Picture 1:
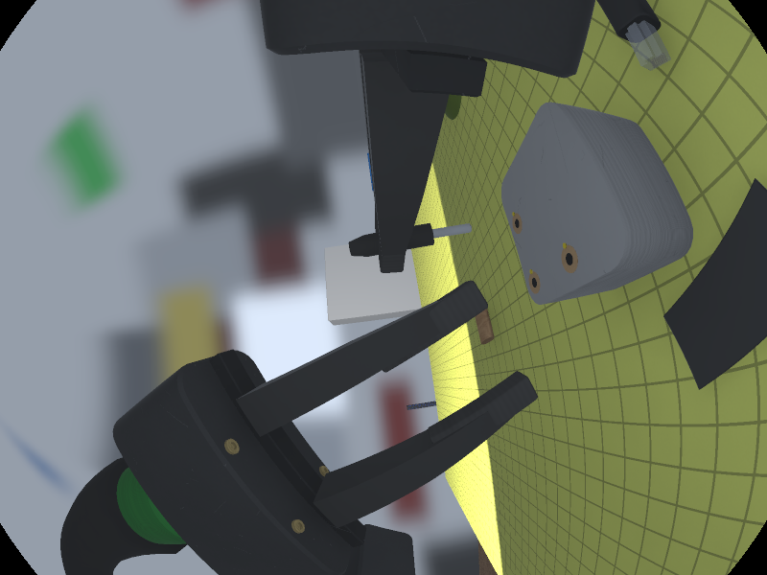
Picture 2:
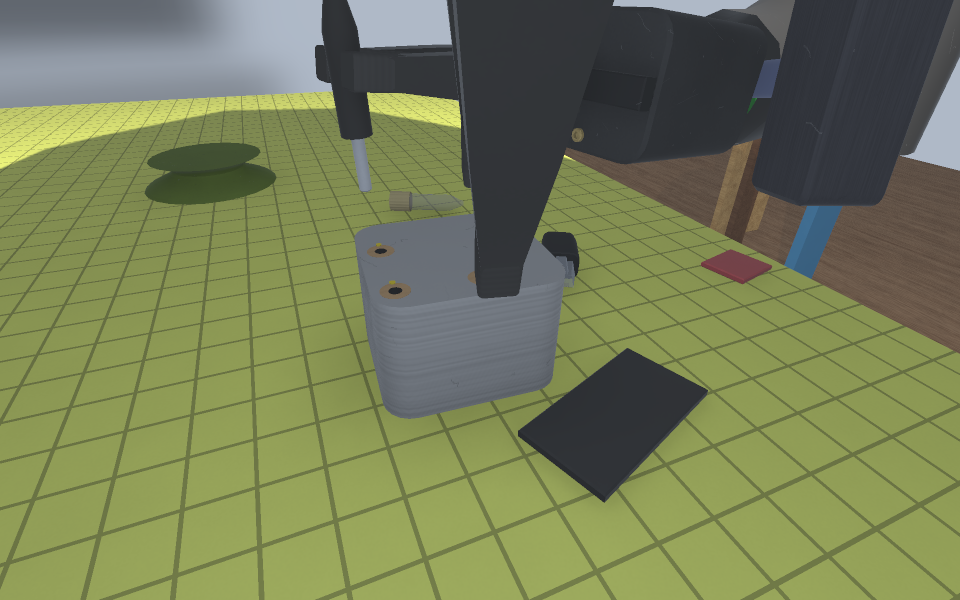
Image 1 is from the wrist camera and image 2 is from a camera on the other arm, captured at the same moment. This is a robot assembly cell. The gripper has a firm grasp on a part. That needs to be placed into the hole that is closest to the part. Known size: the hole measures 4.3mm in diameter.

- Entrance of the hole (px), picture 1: (517, 223)
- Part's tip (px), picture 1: (470, 227)
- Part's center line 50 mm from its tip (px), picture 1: (358, 247)
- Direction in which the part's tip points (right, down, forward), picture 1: [0.98, -0.18, -0.05]
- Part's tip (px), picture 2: (366, 190)
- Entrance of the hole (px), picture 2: (380, 251)
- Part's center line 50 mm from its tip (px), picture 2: (337, 15)
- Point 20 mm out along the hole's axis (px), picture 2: (375, 196)
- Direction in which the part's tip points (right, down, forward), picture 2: [0.03, 0.82, 0.56]
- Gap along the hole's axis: 22.0 mm
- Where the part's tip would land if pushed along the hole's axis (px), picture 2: (372, 250)
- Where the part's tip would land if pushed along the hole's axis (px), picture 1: (514, 223)
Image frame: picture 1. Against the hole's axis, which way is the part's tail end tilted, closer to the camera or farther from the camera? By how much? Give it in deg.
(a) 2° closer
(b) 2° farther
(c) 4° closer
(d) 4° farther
b
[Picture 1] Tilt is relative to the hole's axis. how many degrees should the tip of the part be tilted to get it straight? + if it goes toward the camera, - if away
-2°
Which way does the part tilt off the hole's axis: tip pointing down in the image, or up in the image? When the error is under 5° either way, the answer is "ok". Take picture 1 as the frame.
ok
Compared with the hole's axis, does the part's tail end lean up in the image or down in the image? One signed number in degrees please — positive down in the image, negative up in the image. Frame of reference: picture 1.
3
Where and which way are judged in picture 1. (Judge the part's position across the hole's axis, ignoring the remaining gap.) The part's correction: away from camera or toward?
Toward the camera.
